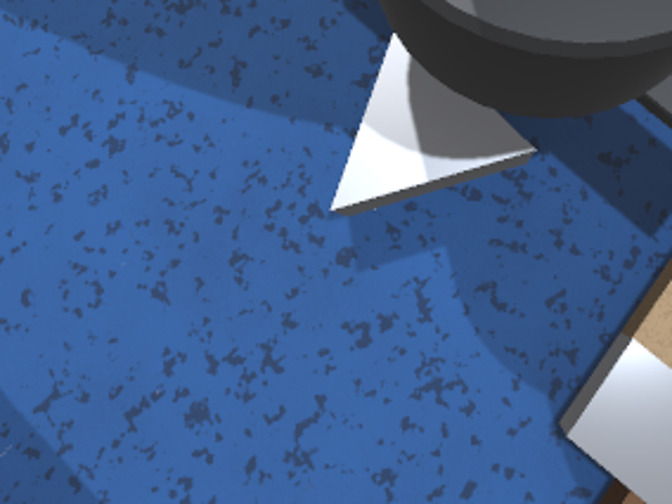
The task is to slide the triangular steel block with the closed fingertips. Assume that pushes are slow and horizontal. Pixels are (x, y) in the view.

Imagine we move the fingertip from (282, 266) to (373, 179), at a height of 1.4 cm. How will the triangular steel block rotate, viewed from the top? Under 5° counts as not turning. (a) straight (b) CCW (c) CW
a
